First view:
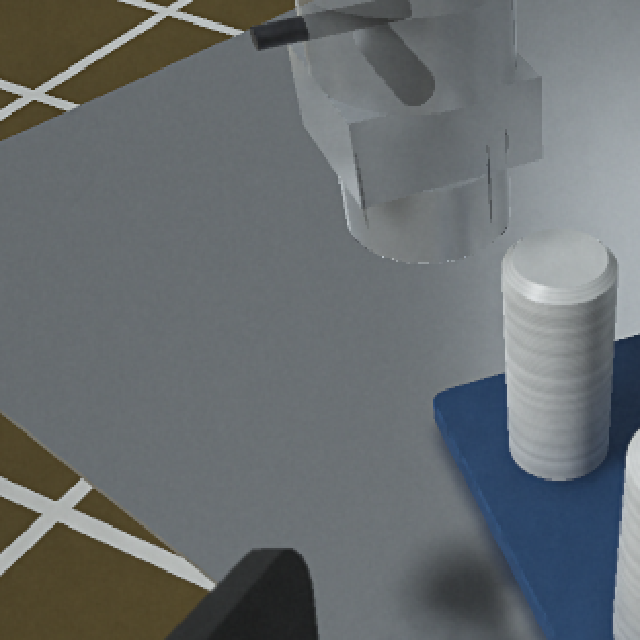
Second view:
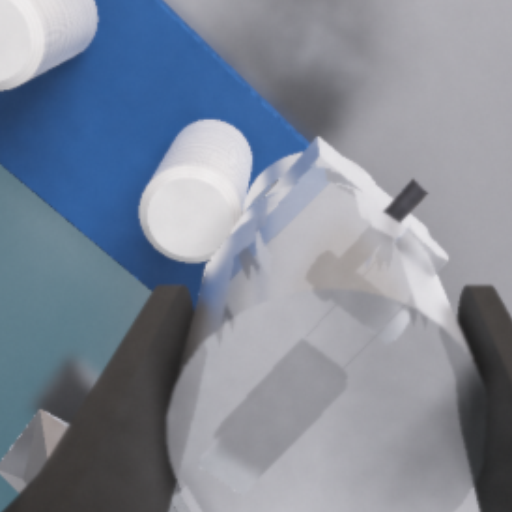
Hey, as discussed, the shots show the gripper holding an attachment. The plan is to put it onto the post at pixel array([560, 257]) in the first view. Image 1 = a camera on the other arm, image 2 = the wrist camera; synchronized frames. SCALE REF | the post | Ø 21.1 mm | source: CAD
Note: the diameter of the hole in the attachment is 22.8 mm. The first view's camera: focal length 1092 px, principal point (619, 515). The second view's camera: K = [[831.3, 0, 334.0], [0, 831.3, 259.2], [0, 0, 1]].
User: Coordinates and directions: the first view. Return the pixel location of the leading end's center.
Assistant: (429, 213)
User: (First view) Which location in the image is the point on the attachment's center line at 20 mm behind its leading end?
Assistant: (418, 111)
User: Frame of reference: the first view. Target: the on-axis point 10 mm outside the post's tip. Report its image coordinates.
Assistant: (560, 209)
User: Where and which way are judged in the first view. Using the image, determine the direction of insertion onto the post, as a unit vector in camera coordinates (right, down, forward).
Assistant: [-0.05, 0.63, 0.77]
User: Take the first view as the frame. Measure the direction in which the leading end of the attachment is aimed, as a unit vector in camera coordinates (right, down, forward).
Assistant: [-0.05, 0.63, 0.77]
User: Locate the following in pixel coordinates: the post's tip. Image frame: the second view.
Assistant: (189, 218)
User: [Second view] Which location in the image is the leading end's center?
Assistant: (314, 221)
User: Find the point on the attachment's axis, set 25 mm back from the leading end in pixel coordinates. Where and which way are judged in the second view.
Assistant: (317, 266)
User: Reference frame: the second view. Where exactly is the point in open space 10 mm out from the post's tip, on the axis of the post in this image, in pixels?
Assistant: (183, 234)
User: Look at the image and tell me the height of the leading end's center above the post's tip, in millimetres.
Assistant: 1.9
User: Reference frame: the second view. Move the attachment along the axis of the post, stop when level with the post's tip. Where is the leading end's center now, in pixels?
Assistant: (314, 218)
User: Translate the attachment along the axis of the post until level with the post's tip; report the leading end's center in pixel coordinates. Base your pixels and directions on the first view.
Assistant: (429, 222)
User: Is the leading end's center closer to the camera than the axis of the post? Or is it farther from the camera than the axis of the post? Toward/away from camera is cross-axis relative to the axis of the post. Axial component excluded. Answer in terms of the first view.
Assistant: farther
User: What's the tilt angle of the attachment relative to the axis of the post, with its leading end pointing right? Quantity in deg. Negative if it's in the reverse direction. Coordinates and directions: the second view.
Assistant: 0
